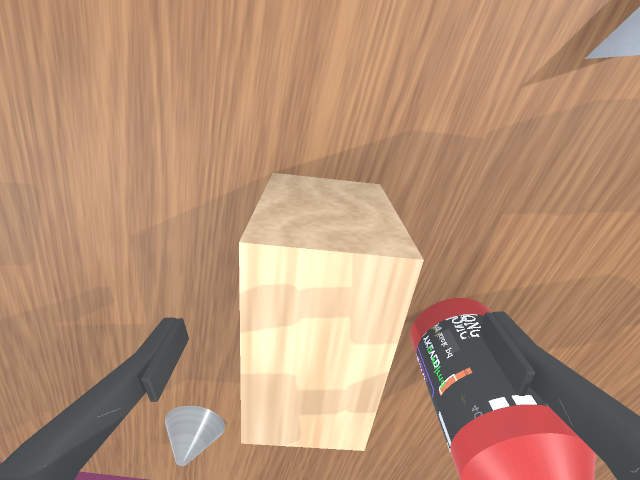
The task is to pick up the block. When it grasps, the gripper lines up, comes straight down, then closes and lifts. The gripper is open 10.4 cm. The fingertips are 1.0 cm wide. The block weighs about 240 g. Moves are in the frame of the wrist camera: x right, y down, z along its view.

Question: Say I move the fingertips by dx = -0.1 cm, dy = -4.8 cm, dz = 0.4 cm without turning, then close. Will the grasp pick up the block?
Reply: No

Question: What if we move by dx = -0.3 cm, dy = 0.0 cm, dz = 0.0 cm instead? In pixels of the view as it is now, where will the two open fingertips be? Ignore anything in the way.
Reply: (177, 328) and (472, 322)

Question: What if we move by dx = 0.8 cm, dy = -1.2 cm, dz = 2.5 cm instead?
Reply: (230, 284) and (469, 280)

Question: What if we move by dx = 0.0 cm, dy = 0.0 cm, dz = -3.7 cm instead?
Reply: (120, 372) and (562, 364)
